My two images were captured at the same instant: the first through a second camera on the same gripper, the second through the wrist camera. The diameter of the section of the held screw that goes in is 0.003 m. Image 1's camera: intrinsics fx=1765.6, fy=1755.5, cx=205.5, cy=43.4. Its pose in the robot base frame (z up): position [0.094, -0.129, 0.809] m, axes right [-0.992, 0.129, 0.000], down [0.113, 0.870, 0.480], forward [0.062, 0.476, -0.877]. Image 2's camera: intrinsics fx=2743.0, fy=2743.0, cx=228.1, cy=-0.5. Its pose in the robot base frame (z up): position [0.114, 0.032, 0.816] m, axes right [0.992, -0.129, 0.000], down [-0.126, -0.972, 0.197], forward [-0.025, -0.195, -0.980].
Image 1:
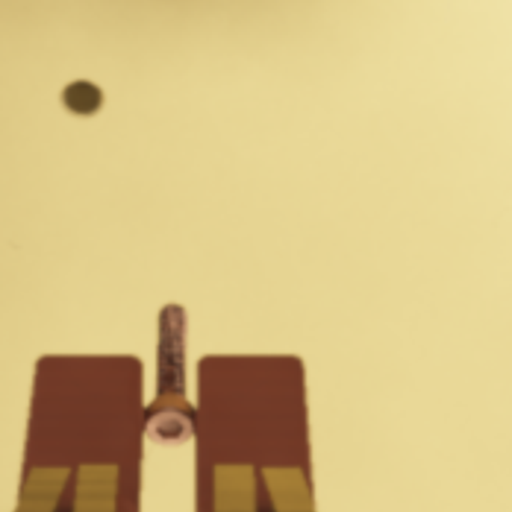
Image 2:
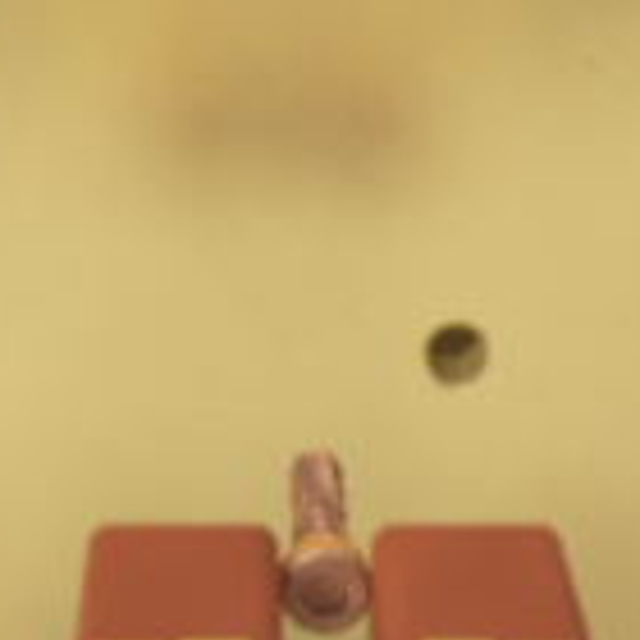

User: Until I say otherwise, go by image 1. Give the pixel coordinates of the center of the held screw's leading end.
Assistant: (172, 314)

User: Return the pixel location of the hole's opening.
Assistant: (82, 99)

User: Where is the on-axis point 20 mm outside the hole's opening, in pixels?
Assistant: (70, 196)

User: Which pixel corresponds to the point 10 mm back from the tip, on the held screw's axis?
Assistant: (171, 380)

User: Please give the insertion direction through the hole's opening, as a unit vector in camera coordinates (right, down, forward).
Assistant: [0.00, -0.48, 0.88]

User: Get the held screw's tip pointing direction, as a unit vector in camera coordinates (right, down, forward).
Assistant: [0.00, -0.48, 0.88]

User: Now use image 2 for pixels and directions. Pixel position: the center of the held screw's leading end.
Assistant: (315, 472)

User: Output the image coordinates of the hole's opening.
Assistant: (457, 356)

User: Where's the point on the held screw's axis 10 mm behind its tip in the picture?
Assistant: (321, 541)

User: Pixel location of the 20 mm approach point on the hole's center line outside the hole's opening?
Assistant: (483, 462)

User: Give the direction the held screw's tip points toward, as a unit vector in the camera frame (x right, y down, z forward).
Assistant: [0.00, -0.19, 0.98]

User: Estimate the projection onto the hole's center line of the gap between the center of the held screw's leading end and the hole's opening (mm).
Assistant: 33.8

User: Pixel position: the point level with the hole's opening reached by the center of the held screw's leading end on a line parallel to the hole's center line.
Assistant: (299, 291)

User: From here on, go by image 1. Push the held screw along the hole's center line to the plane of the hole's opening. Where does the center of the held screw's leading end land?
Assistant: (177, 133)

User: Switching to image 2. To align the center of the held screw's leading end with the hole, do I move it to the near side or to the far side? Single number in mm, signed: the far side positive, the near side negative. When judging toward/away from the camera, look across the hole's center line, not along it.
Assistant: +6.5

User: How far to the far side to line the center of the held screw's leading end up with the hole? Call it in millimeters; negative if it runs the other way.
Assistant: +6.5

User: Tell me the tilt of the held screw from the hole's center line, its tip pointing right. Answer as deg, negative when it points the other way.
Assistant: 0

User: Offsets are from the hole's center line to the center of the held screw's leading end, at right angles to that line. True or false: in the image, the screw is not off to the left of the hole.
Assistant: False

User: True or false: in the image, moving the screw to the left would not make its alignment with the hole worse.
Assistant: False
